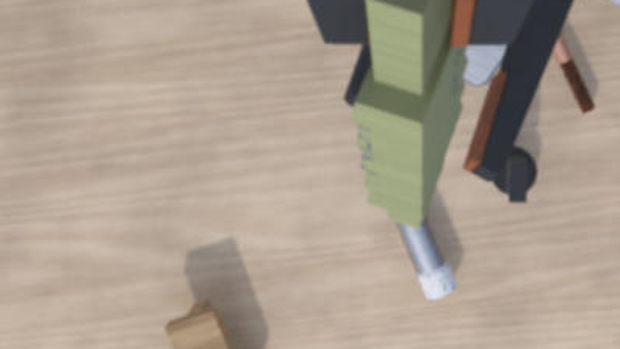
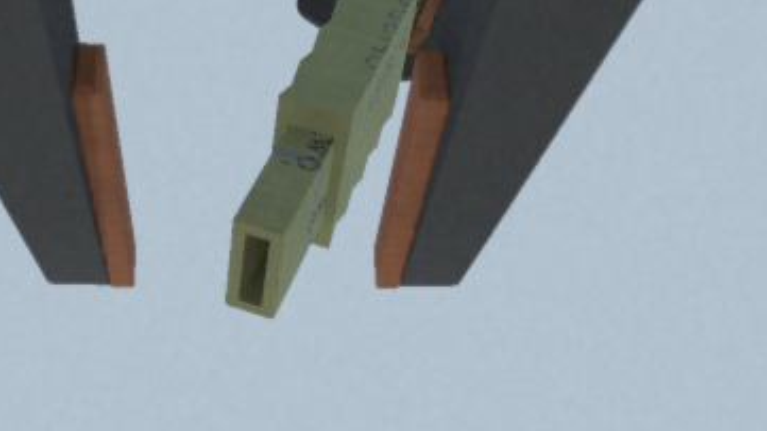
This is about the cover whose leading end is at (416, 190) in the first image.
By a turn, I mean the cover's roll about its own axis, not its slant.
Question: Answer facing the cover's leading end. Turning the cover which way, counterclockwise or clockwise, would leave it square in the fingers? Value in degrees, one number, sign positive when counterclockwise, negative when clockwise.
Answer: -19.9
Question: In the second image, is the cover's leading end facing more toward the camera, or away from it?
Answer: toward
